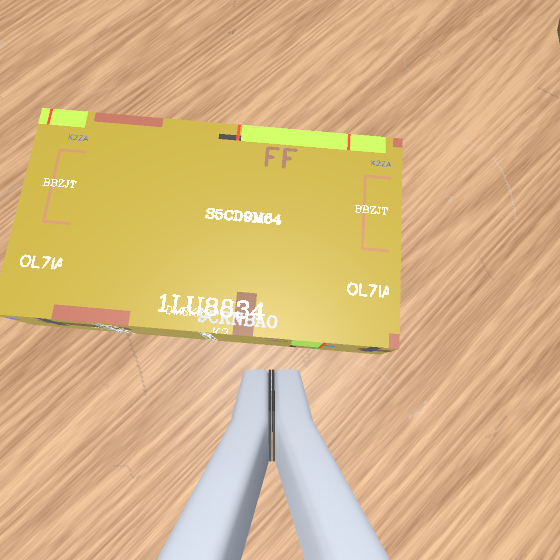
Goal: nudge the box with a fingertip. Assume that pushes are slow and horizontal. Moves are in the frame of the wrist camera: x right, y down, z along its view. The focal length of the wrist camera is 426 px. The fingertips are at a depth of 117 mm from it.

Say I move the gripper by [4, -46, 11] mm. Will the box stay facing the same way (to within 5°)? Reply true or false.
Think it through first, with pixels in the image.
The push goes from [271, 393] to [284, 232].
In the image, it goes mostly up.
The center of mass is at [214, 233]. Projected to the push's height, it's at [212, 229].
The push's line passes right of the center of mass.
Pushing up, right of the center of mass, turns it counterclockwise.
Answer: false

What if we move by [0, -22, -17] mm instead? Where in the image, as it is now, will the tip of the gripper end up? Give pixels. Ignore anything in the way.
[270, 319]
